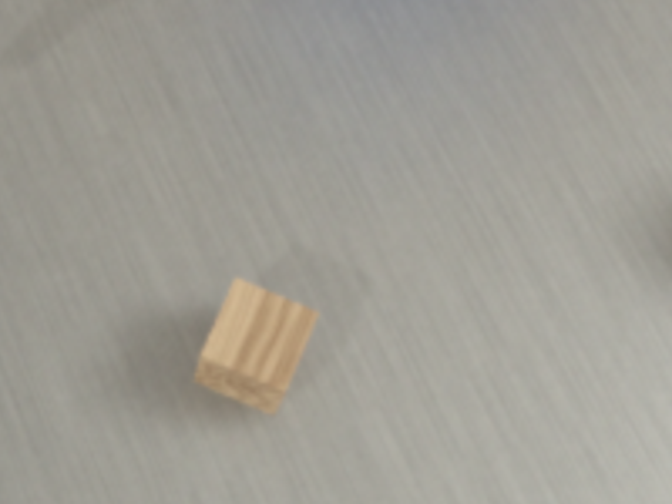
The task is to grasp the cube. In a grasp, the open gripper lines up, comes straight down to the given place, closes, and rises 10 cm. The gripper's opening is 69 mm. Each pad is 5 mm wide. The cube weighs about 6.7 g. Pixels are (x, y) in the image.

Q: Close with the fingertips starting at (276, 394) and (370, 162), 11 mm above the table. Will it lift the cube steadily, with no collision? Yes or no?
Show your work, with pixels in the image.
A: Way in: a finger hits the cube at (271, 386).
Answer: No
